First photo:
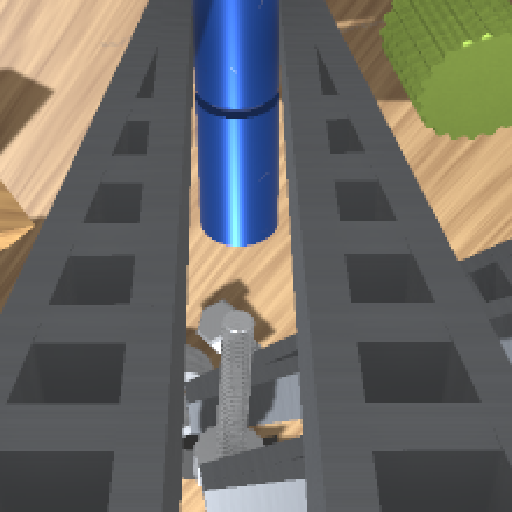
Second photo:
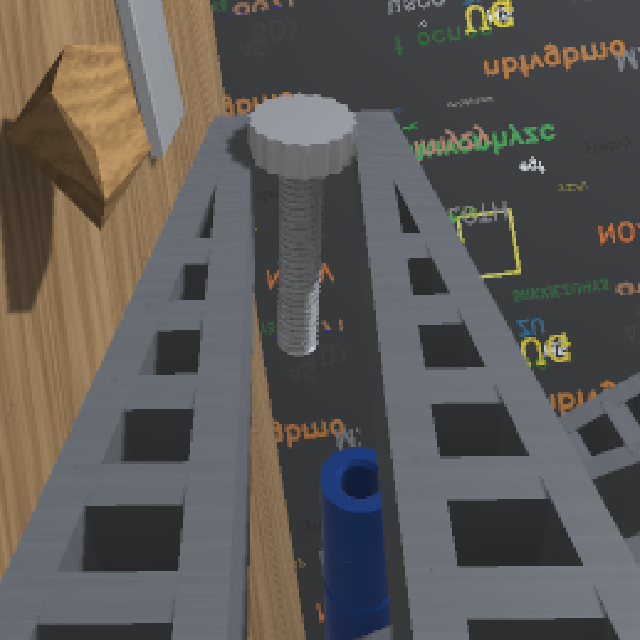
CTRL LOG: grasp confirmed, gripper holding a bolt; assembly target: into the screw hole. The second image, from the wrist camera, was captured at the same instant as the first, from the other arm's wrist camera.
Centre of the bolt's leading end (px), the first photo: [238, 320]
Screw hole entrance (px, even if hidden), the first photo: [239, 219]
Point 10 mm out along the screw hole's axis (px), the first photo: [240, 275]
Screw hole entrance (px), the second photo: [359, 478]
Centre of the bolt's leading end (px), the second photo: [297, 343]
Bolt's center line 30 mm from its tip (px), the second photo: [302, 128]
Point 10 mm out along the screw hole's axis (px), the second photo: [358, 426]
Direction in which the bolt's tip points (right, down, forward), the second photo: [0.00, 0.91, 0.42]
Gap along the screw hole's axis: 26.0 mm
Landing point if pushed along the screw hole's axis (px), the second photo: [303, 486]
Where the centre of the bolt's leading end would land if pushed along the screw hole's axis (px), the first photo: [236, 183]
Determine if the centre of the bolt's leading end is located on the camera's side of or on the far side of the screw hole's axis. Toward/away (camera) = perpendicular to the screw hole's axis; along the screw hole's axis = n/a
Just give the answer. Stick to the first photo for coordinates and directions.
Far side
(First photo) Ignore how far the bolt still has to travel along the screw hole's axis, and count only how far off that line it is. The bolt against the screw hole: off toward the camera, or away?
away
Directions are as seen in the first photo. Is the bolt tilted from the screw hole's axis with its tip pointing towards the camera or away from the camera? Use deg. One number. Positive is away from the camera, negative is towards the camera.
3.6
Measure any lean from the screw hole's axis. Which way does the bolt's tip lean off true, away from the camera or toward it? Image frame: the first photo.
Away
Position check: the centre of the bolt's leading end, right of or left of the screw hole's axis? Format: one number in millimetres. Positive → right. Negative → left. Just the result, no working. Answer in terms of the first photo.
-0.3
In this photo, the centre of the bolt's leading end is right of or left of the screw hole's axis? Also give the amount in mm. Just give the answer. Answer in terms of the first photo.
Left, 0.3 mm
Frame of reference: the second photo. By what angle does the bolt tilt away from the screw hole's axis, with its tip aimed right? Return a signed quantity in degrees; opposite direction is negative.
-2.7
